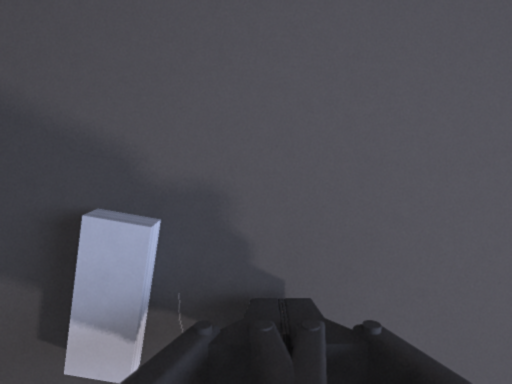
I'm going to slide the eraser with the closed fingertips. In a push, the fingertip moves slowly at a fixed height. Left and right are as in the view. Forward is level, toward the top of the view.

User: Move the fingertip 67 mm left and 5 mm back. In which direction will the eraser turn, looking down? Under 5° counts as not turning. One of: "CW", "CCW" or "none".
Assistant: CW
